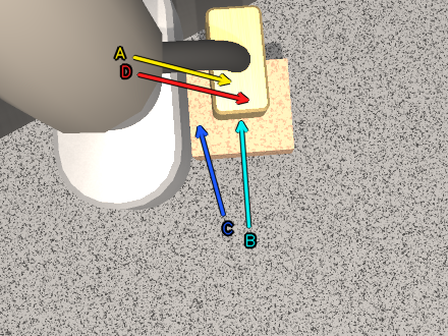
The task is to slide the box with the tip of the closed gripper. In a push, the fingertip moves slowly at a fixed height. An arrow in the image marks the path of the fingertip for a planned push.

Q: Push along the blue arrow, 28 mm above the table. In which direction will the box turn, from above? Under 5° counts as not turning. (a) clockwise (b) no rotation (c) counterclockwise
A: a
